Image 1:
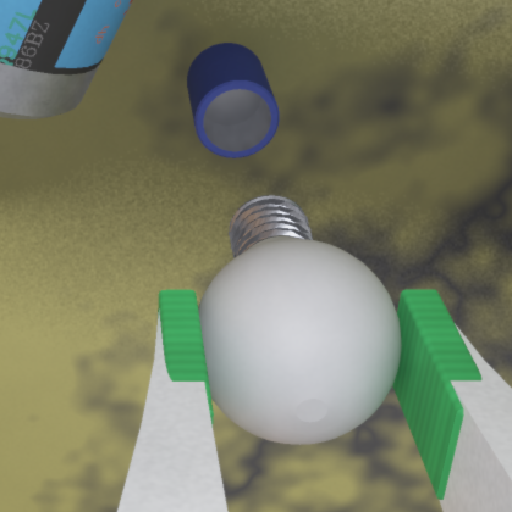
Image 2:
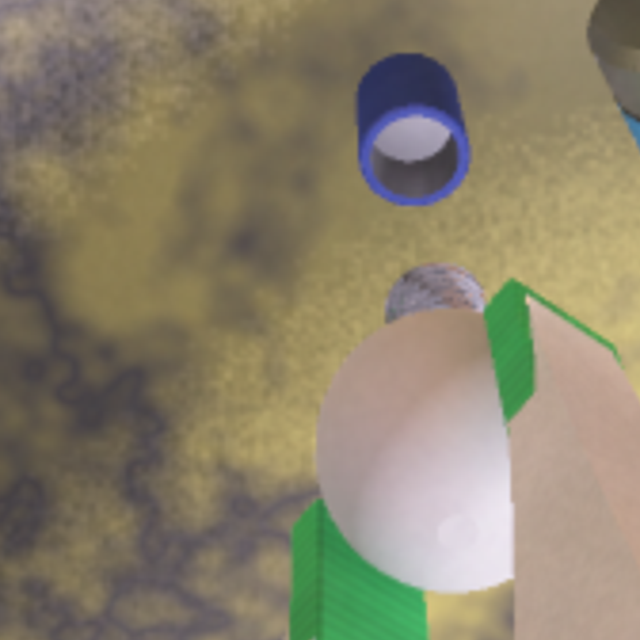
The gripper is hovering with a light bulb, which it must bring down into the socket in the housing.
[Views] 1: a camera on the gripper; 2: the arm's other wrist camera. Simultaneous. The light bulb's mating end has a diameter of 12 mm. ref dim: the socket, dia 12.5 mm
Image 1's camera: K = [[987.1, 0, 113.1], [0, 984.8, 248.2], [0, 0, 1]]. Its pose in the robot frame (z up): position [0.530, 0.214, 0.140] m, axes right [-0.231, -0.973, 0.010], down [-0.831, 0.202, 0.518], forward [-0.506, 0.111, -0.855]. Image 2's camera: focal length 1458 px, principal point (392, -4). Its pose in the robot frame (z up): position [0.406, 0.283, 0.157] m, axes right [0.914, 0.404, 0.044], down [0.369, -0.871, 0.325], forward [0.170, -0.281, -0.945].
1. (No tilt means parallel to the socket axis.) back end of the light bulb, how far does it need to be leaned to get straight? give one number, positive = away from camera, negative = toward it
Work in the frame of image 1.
-2°
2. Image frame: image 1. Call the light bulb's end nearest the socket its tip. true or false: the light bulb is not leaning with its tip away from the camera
true
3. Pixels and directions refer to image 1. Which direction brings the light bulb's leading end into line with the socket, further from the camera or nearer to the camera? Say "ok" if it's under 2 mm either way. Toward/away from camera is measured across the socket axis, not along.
ok
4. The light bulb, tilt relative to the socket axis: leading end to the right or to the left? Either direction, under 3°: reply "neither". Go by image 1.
neither
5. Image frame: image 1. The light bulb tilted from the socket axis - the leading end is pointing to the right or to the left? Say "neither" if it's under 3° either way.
neither
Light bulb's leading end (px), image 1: (267, 226)
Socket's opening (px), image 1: (237, 120)
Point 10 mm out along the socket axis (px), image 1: (243, 144)
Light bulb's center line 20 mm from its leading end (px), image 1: (287, 306)
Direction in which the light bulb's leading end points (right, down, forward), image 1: [0.00, -0.55, 0.83]
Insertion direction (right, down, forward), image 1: [-0.01, -0.52, 0.86]
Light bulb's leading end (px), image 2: (436, 306)
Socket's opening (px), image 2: (414, 157)
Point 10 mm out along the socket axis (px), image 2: (419, 189)
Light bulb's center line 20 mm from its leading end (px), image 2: (445, 404)
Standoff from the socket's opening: 39.4 mm
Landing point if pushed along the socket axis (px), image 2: (415, 158)
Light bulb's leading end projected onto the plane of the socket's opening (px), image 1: (237, 120)
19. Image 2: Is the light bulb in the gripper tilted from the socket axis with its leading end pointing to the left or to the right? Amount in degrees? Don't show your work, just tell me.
Right, 1°
